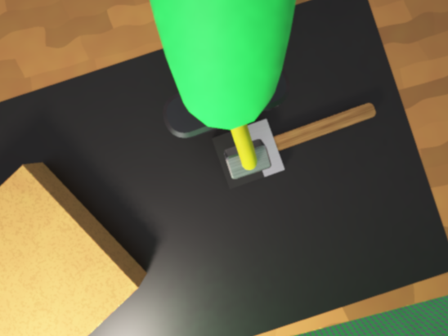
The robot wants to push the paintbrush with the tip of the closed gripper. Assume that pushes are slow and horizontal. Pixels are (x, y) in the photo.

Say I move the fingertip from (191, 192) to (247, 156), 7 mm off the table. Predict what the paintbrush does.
It slides along with almost no turn.
